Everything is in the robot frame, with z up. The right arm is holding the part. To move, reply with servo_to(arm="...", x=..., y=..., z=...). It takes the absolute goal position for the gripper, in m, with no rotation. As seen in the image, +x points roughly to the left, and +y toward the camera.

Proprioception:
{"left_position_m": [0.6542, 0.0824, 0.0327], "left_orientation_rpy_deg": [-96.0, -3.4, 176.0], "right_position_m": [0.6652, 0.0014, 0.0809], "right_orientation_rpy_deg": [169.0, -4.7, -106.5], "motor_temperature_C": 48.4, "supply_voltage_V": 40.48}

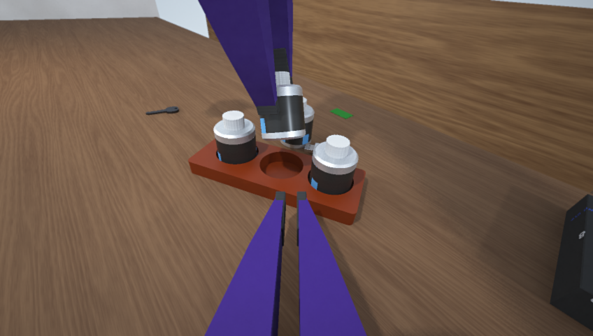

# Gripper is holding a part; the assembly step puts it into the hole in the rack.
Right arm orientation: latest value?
[169.0, -4.7, -106.5]
